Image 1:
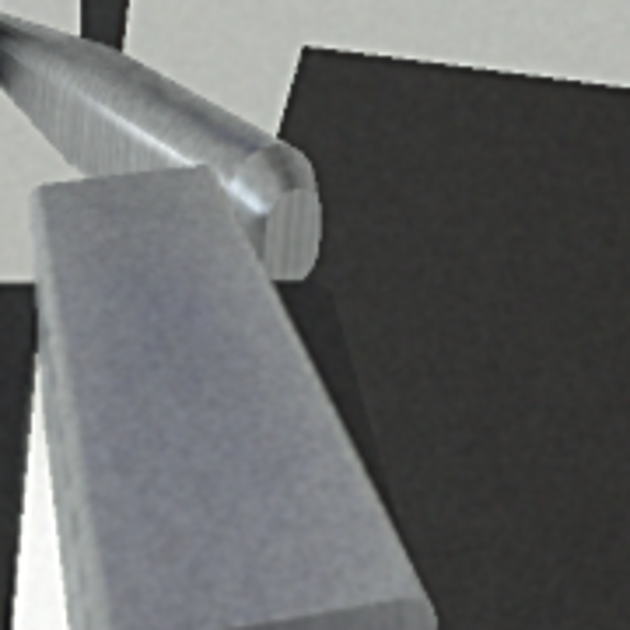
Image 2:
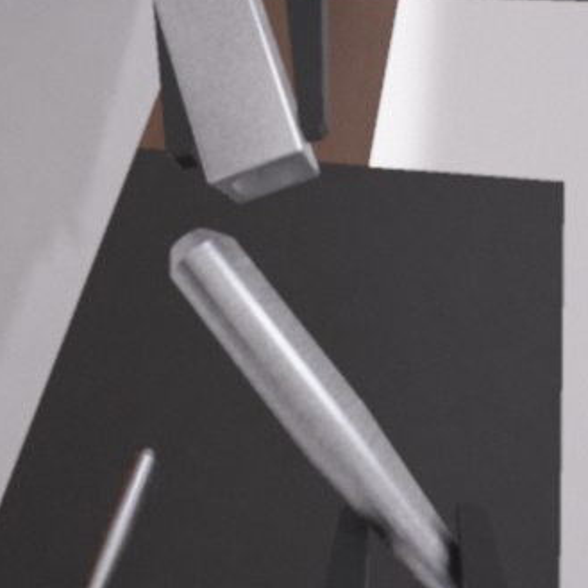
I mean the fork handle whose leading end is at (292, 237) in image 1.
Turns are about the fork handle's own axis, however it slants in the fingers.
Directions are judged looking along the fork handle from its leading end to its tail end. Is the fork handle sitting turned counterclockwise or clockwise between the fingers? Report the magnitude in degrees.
clockwise, 11°
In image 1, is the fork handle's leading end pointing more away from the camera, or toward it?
toward
